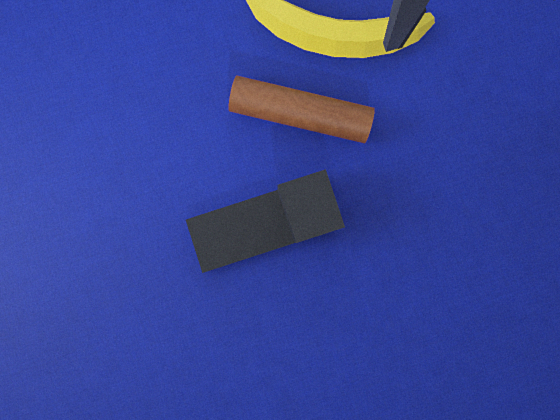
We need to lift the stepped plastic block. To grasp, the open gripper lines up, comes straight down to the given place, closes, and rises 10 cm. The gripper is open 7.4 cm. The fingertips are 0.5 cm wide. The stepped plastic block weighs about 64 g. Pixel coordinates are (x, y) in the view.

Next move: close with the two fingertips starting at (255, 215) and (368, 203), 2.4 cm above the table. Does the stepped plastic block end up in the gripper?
Yes.
